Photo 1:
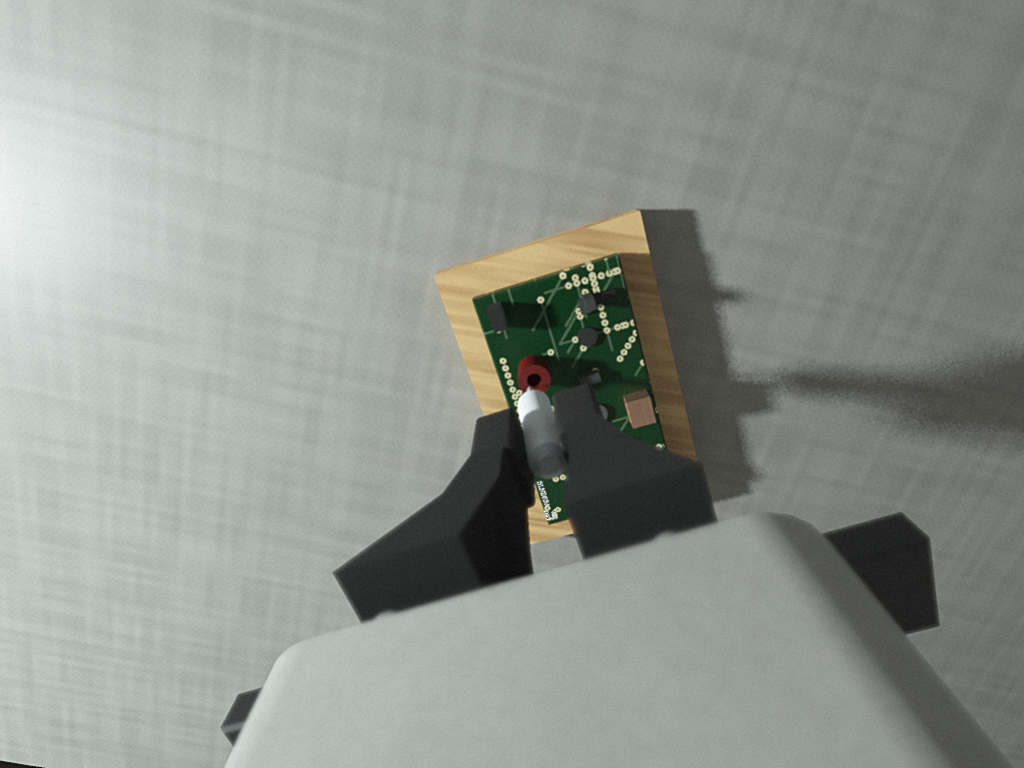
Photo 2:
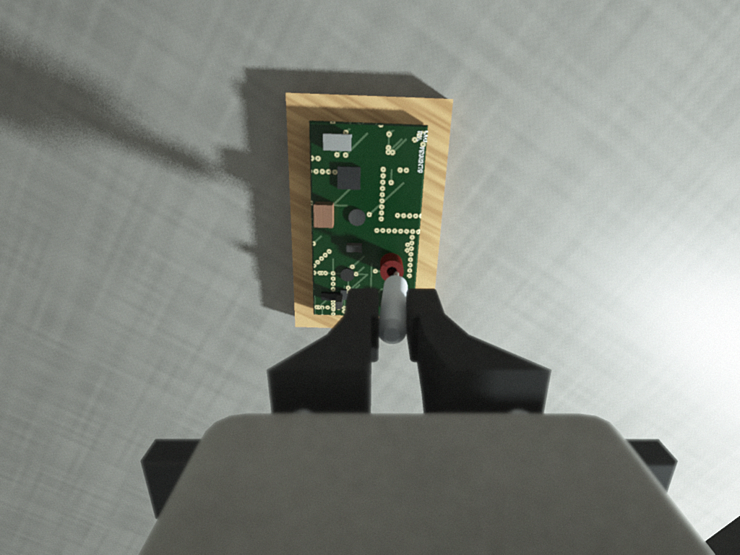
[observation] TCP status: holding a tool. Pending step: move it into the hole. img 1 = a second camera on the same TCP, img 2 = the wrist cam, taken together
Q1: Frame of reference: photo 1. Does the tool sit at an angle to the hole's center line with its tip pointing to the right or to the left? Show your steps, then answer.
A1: Tip at [529, 387]
50 mm back along its center line: [549, 463]
If it were straight, that would be at [532, 469]
The difference has a component of 17.4 px to the right
At about 4.72 px/mm, that's 17.4 / 4.72 = 3.7 mm
Its back end leans asin(3.7 / 50) = 4° that way, so its tip points to the left
Final answer: Left

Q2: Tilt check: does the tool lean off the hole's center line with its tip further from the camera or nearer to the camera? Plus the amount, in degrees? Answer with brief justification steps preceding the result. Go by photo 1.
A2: If it were straight, the tool would be seen about 21° from end-on
It's seen about 20° from end-on
Its back end leans 21 - 20 = 1° nearer to the camera, so its tip points further from the camera
Final answer: 1° further

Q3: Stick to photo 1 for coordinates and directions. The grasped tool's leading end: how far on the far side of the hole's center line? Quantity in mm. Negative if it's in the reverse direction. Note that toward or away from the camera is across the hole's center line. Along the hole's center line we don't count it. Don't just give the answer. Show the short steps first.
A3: Photo 1: tip at [529, 387], hole at [534, 380]
Photo 2: tip at [396, 271], hole at [391, 271]
Let g be the gap along the axis, d the offset away from photo 1's camera, and s the offset to the right in photo 1
s ≈ -1.5 mm
In photo 1 it looks 1.9 mm out along the axis: 0.34 g + 0.94 d + 0.01 s = 1.9
In photo 2 it looks 0.2 mm out along the axis: 0.36 g - 0.86 d - 0.36 s = 0.2
Solving: g = 2.1 mm, d = 1.3 mm
Final answer: +1.3
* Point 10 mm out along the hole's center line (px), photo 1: [535, 392]
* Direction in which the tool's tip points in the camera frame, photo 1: [-0.07, -0.31, 0.95]
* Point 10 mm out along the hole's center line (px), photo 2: [392, 281]
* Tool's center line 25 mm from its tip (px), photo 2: [394, 297]
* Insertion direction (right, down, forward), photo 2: [0.00, -0.37, 0.93]
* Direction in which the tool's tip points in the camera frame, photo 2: [0.08, -0.37, 0.93]
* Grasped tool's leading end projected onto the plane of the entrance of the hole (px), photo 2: [396, 269]
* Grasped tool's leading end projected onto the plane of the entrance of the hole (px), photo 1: [529, 384]
